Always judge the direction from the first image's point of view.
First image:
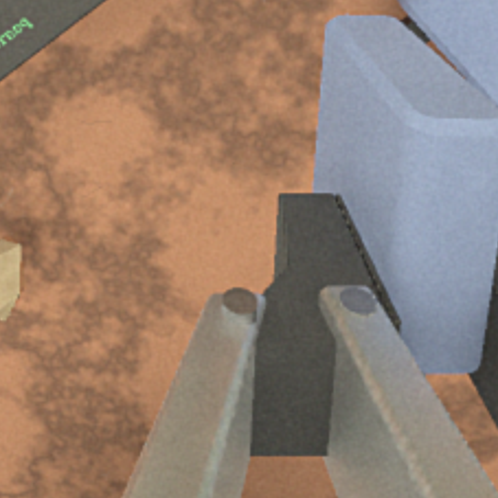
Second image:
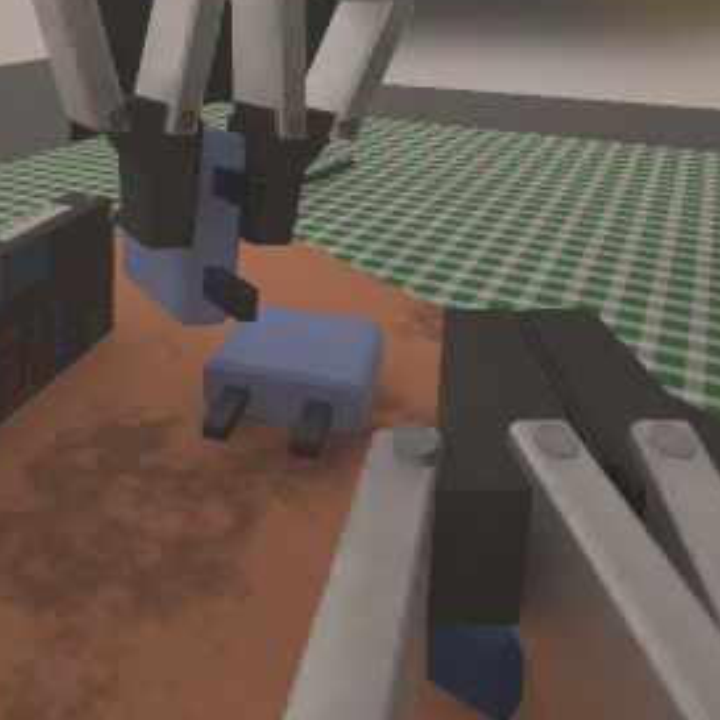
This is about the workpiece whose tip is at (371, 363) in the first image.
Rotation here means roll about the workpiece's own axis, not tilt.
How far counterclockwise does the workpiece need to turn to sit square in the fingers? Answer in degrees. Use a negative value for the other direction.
0

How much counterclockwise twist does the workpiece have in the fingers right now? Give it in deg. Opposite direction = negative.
0
